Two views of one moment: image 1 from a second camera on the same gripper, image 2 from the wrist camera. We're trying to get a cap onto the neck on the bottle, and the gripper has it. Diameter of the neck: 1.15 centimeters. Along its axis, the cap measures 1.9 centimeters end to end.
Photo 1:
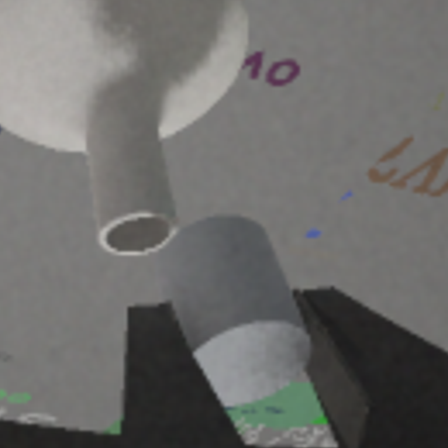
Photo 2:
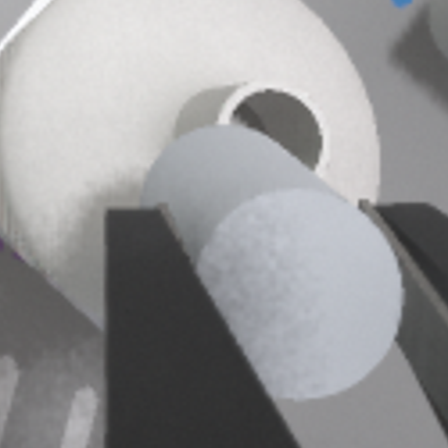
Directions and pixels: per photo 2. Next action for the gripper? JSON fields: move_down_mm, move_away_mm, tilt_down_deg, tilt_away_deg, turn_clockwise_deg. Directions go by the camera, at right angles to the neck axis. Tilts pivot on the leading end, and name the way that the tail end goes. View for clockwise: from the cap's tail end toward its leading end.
{"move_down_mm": -7.0, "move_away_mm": 7.4, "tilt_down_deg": -16, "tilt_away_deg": -2, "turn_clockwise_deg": 0}
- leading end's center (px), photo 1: [212, 258]
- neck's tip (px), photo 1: [138, 235]
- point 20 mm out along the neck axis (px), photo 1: [157, 363]
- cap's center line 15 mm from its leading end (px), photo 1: [240, 343]
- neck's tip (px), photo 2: [274, 137]
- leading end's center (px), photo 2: [224, 209]
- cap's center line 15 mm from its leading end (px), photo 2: [281, 274]
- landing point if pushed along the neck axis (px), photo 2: [201, 205]
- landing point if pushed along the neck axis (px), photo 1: [201, 207]
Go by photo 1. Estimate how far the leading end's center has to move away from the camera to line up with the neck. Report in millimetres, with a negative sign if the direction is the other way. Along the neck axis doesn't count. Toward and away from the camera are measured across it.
3.9
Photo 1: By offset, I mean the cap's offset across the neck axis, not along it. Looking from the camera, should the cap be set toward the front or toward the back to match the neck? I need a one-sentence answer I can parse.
It should be set toward the back.
